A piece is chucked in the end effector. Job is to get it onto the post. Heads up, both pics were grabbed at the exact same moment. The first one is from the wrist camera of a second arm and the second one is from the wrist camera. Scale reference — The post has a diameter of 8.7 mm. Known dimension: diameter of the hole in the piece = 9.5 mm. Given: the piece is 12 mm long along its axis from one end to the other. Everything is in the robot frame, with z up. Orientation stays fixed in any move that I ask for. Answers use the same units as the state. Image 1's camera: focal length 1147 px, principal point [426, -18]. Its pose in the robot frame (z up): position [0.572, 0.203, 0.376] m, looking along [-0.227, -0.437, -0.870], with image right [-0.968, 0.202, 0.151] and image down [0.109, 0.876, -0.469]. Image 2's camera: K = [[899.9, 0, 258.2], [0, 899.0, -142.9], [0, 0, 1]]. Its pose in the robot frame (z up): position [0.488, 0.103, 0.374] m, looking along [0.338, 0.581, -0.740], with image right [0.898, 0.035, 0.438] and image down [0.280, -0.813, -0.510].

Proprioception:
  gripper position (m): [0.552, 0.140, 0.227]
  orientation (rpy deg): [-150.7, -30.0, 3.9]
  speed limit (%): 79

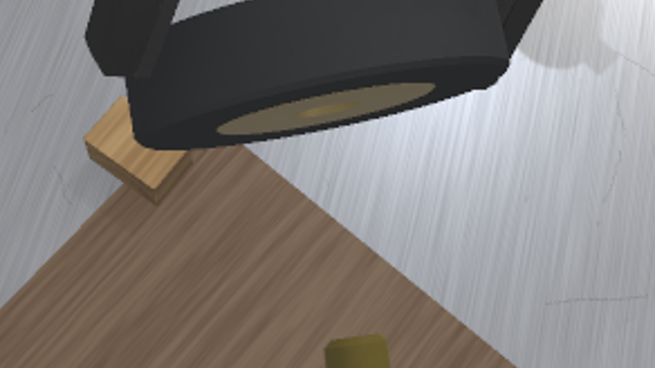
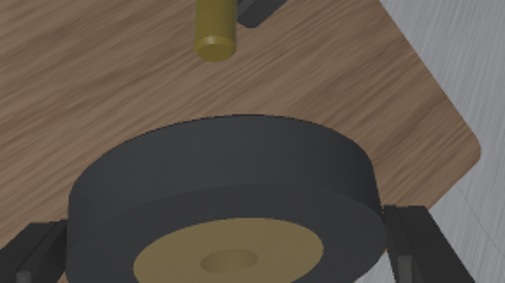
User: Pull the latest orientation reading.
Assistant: [-150.7, -30.0, 3.9]
